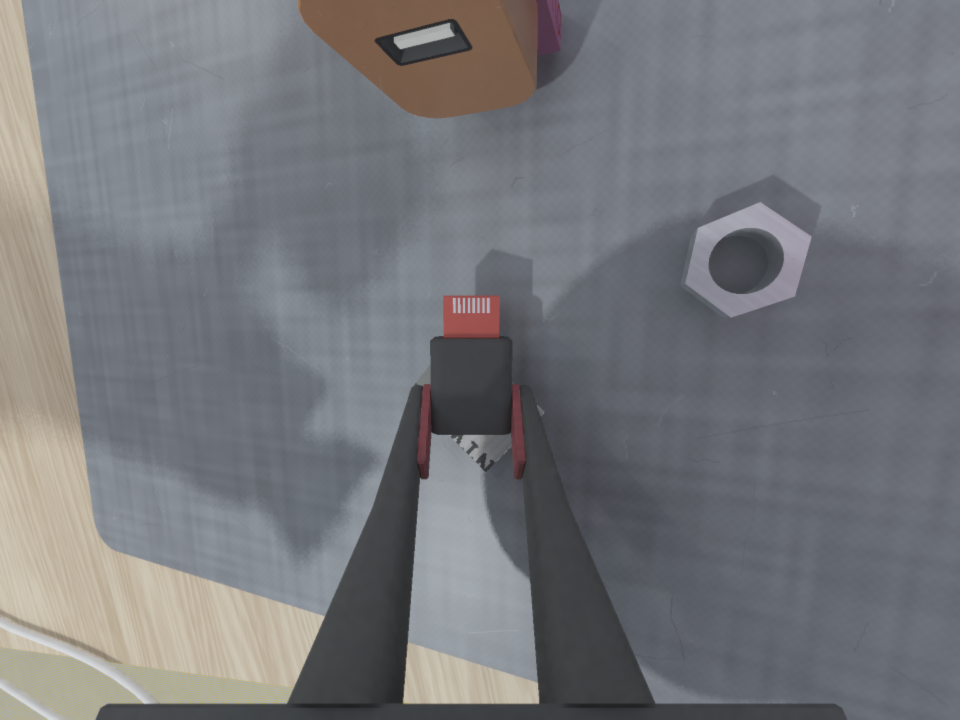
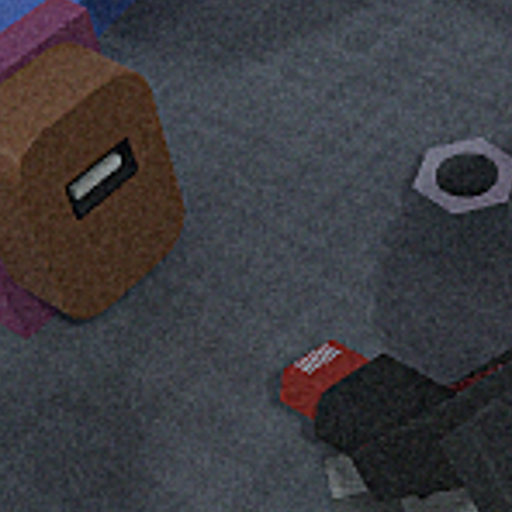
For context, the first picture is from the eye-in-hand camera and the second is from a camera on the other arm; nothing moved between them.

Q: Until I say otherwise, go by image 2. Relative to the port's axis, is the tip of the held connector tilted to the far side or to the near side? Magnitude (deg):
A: 0 degrees
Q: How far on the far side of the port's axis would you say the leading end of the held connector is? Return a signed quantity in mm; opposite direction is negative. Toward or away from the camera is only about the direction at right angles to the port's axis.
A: 21
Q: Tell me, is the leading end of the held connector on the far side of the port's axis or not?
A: yes
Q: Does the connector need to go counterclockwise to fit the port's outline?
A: Yes
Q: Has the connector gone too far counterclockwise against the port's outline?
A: No
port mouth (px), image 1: (424, 44)
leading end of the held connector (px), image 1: (471, 295)
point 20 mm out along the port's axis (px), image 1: (426, 167)
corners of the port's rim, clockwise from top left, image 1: (378, 40), (452, 22), (468, 47), (400, 63)
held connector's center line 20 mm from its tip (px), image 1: (471, 378)
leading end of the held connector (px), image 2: (305, 368)
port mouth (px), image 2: (102, 178)
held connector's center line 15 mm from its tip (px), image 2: (372, 406)
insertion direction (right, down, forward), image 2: [-0.83, -0.41, 0.37]
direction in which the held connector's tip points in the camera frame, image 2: [-0.83, -0.41, 0.37]
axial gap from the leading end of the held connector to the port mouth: 42 mm
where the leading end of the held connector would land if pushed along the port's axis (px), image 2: (131, 270)
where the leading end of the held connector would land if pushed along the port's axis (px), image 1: (470, 106)
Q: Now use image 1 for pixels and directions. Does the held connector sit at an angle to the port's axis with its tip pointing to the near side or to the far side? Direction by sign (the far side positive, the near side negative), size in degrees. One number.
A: 0
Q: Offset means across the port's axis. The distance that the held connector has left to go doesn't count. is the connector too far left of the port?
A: no
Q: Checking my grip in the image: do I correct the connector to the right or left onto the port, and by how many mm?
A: Left, 9 mm
